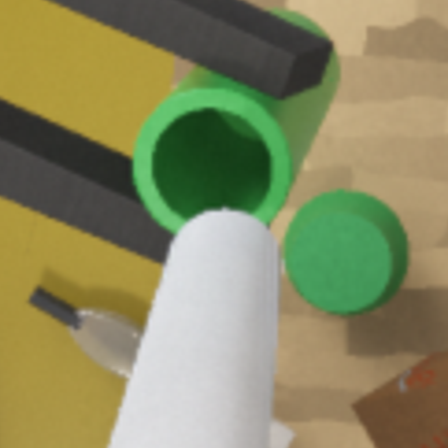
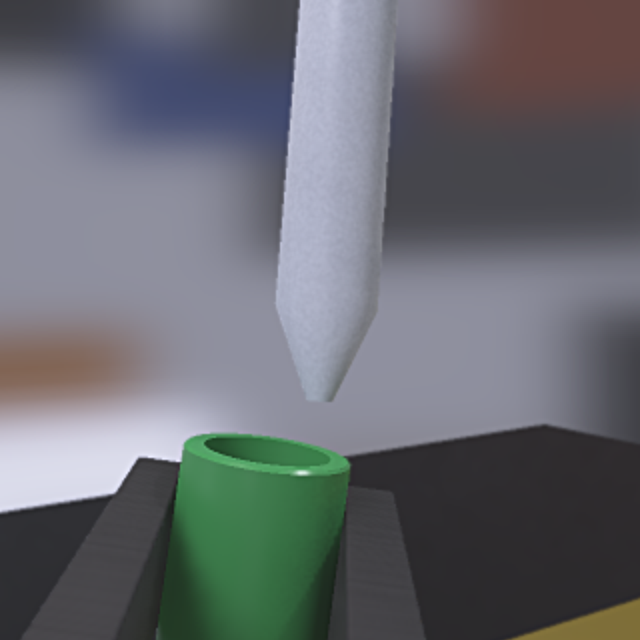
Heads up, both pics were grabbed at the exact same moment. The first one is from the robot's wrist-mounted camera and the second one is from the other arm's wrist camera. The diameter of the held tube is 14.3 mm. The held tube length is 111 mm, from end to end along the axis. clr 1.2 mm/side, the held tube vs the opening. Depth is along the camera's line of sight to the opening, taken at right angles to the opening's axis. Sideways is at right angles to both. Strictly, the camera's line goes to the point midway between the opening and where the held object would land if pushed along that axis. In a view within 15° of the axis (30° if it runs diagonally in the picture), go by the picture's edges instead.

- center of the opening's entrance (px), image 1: [211, 168]
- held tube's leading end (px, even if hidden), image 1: [230, 237]
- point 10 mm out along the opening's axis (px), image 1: [198, 187]
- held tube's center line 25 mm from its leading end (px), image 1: [219, 295]
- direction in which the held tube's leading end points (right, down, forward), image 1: [0.06, -0.18, 0.98]
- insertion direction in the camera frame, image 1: [0.17, -0.20, 0.96]
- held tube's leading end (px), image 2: [319, 401]
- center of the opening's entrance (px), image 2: [267, 450]
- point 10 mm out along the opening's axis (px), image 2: [277, 374]
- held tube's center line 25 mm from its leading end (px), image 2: [332, 221]
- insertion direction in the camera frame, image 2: [-0.14, 0.99, -0.04]
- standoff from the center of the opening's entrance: 0.65 cm
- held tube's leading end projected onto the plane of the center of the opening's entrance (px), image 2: [313, 448]
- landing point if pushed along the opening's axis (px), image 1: [238, 223]
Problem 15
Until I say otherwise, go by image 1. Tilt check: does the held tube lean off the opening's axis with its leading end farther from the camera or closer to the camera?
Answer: farther
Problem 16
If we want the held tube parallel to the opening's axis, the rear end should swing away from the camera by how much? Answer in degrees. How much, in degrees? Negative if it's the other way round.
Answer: 4.4
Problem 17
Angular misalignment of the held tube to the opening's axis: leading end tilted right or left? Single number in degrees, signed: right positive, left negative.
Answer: -4.7
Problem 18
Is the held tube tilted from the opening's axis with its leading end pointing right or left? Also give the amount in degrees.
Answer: 4.7° left
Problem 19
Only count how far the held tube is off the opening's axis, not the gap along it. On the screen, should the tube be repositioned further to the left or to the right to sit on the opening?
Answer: It should be repositioned further to the left.
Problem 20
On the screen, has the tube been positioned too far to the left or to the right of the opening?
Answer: It has been positioned too far to the right.
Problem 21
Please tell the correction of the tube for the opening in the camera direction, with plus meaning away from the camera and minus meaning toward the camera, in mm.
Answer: -4.7 mm
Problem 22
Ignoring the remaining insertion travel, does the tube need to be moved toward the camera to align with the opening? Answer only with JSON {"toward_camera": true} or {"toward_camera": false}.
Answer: {"toward_camera": true}
